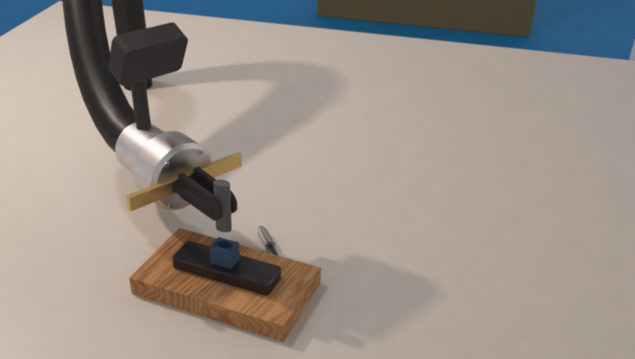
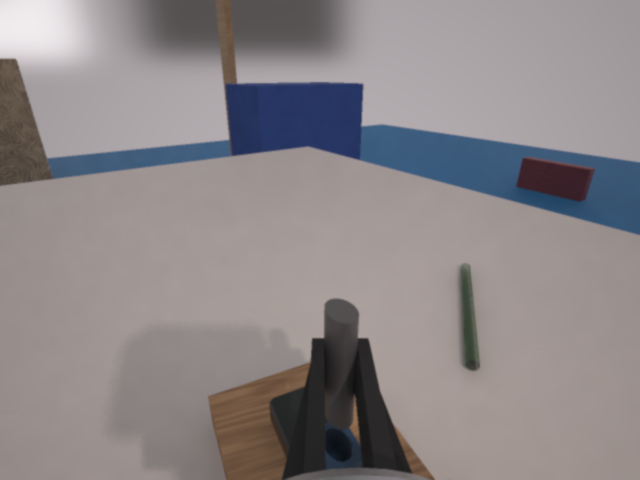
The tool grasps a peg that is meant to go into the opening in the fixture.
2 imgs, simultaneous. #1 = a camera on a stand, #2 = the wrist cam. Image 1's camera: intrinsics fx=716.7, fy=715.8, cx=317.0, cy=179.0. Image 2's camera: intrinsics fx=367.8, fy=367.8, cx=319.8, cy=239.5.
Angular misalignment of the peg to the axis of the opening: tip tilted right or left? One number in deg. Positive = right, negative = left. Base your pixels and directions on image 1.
0

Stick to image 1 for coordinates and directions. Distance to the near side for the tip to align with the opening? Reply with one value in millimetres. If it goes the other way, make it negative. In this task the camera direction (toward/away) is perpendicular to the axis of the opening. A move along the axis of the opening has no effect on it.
0.0

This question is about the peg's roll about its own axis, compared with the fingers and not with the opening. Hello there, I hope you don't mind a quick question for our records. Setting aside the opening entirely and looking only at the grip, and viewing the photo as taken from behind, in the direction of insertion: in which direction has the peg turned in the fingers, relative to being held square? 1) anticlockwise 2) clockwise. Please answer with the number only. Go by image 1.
1

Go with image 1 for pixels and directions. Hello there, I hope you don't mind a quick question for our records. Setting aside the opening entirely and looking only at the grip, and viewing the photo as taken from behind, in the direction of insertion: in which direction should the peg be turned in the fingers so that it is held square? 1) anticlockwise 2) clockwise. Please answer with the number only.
2
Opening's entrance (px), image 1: [224, 244]
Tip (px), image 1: [223, 228]
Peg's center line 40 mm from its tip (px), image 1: [222, 188]
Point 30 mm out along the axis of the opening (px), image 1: [223, 215]
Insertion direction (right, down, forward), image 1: [-0.03, 0.85, 0.53]
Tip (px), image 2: [338, 413]
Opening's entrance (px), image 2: [337, 444]
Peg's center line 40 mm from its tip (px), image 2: [340, 325]
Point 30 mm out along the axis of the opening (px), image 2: [339, 386]
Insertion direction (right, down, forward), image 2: [0.00, 0.91, 0.41]
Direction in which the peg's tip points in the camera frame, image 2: [0.00, 0.91, 0.41]
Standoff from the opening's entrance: 16.8 mm
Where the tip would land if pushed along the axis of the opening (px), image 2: [337, 443]
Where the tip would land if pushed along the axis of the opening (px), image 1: [224, 244]

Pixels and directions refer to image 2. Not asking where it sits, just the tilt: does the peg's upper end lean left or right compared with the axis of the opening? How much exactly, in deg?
0°
